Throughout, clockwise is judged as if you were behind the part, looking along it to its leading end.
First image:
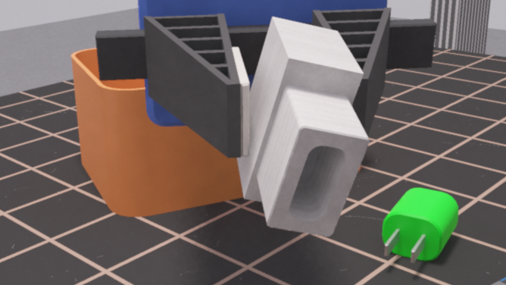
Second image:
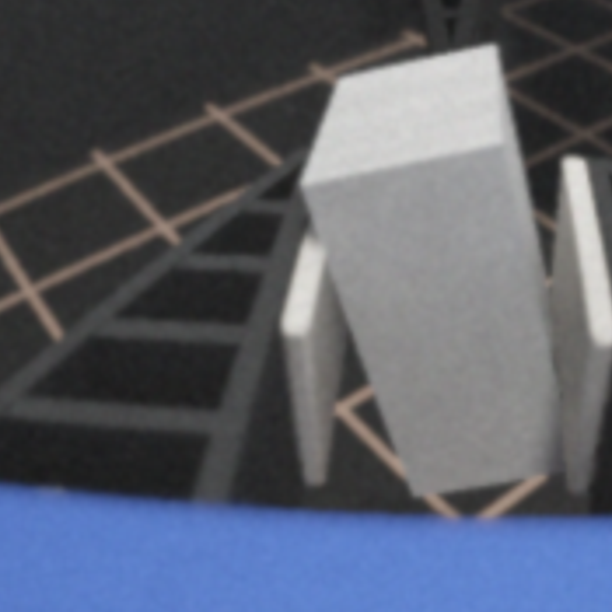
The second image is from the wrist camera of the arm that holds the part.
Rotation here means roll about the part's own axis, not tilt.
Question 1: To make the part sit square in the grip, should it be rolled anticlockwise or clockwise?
clockwise
